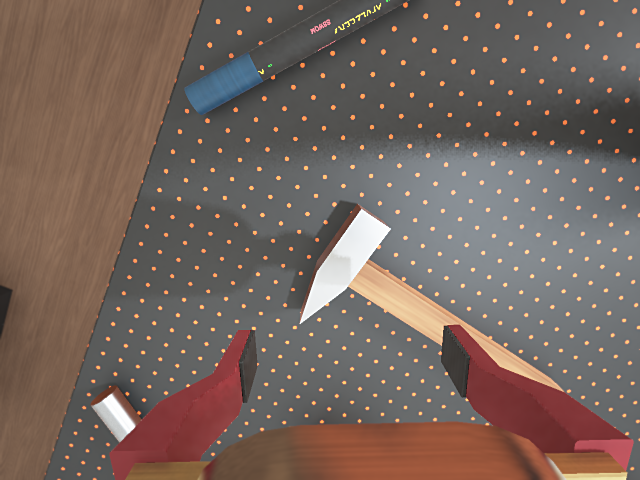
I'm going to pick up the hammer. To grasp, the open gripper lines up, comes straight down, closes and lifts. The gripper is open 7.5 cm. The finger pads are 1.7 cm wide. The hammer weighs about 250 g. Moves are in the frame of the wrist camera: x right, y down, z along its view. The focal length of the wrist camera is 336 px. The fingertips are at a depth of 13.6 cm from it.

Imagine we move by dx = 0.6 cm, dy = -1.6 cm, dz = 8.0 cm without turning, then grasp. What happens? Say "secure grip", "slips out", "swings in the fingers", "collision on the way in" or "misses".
collision on the way in

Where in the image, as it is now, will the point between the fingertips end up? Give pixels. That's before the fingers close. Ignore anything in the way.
(347, 282)
